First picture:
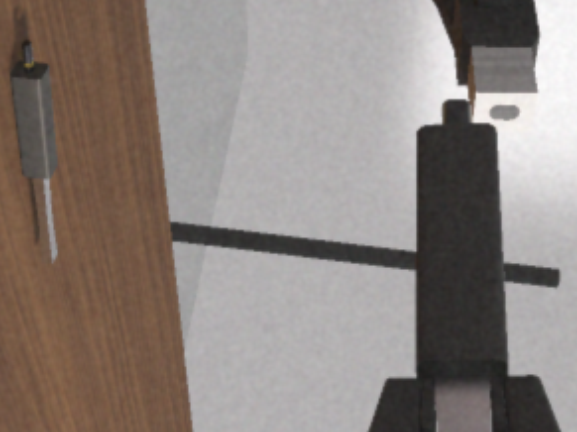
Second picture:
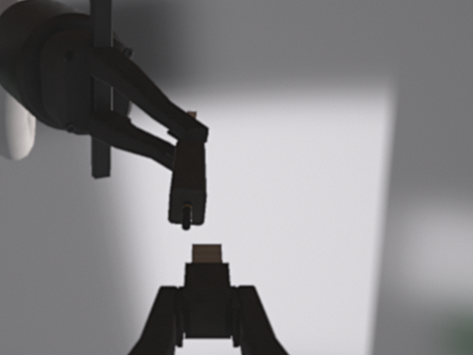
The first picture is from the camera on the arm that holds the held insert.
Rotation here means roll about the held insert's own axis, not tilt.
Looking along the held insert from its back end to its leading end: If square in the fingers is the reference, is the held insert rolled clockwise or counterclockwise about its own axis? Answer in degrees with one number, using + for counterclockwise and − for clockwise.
0
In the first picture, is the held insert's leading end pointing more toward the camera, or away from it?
away
